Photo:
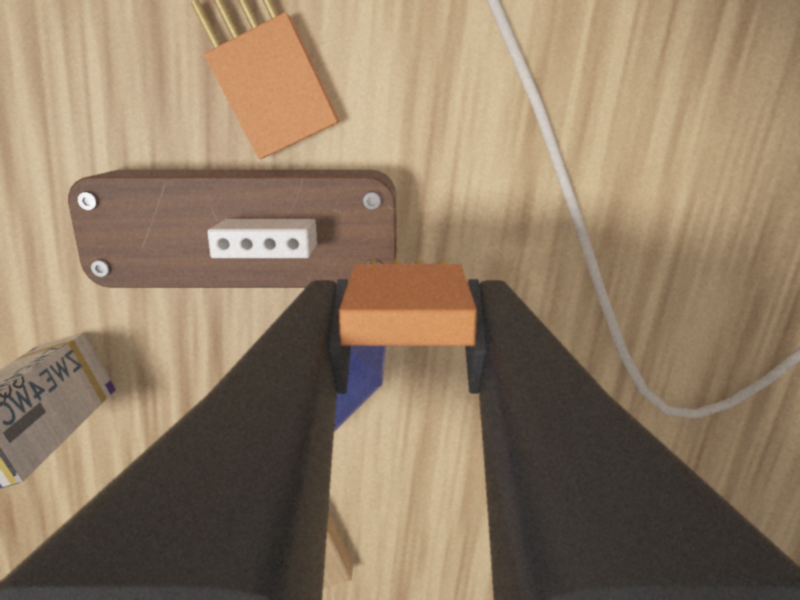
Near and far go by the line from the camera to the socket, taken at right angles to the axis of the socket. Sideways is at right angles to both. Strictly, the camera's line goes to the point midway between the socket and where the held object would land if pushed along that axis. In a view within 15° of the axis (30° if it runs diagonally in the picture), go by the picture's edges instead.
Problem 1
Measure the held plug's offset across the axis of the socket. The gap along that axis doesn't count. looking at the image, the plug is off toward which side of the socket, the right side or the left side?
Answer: the right side
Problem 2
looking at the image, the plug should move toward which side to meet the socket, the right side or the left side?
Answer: the left side
